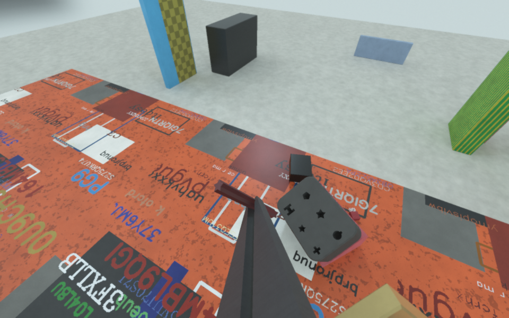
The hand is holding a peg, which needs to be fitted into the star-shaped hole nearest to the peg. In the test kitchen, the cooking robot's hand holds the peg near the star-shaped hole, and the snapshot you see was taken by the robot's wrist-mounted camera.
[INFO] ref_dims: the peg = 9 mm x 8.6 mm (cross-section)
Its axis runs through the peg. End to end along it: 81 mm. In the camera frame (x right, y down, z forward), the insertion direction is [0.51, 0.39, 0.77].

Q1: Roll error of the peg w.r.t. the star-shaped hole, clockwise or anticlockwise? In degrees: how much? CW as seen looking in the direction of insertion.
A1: Unclear from this view: probably between 18.0° clockwise and 14.0° anticlockwise. A closer look or another angle would help.

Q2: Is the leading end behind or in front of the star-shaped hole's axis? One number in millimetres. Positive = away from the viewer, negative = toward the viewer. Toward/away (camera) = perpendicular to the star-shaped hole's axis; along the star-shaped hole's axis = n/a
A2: 3.2

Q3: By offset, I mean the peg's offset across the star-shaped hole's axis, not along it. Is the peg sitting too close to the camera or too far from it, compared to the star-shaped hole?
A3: Too far

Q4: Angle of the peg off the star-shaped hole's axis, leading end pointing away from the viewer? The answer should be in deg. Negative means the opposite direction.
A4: -3.0

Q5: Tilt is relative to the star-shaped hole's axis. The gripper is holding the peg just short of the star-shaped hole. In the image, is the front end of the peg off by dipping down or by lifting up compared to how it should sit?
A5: down

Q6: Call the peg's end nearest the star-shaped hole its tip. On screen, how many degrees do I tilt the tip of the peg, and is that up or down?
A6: 2.0°, up
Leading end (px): [274, 214]
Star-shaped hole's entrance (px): [302, 228]
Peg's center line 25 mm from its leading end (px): [260, 207]
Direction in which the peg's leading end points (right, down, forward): [0.54, 0.43, 0.73]
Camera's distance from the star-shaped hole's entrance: 27.4 cm

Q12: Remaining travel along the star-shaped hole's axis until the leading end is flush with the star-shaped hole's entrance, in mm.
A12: Hard to tell at this size: roughly 63 to 91 mm. A closer look would help.
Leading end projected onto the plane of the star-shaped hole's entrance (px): [300, 225]
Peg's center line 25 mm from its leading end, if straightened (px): [261, 208]
